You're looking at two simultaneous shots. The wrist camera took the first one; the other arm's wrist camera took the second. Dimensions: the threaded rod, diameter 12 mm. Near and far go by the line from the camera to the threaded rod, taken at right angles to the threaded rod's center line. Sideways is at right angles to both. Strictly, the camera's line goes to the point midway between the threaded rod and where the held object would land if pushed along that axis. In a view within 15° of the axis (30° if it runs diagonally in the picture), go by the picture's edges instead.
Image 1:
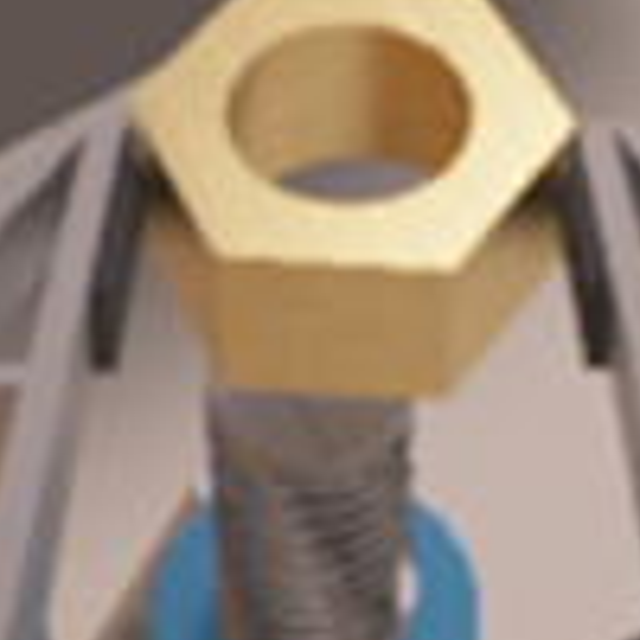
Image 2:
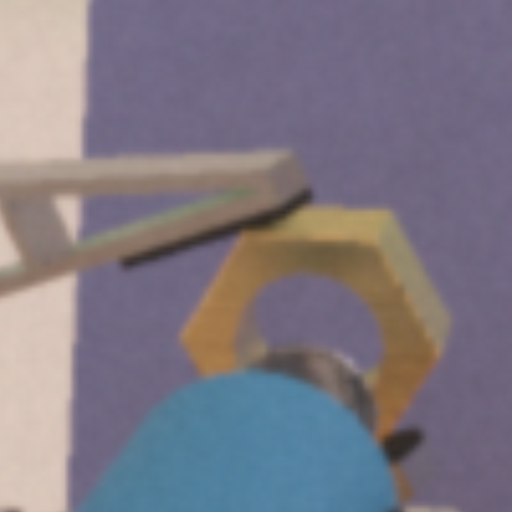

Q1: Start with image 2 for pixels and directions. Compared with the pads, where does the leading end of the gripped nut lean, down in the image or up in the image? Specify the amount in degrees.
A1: 0°

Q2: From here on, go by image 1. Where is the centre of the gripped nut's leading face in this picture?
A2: (350, 247)

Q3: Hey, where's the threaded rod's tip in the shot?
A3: (310, 382)

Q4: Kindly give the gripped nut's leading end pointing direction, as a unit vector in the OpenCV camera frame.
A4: [0.00, 0.80, 0.59]

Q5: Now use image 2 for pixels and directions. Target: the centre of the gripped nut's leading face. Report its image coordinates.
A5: (308, 347)

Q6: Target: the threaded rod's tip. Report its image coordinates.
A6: (306, 413)

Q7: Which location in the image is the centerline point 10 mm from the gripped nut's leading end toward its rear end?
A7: (326, 314)

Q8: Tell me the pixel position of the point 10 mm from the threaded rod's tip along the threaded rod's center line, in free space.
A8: (326, 375)

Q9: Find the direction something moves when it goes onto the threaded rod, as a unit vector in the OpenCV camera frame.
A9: [-0.21, 0.21, -0.96]

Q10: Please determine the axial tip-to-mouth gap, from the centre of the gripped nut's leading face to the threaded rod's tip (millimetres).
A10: 12.2 mm

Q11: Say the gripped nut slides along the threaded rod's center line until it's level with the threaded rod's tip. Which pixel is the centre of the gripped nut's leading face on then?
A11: (282, 392)

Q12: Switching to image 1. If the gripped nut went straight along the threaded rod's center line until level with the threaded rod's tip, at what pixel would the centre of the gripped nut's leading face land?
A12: (351, 398)

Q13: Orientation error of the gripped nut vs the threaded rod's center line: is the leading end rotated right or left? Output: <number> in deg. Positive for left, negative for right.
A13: 0
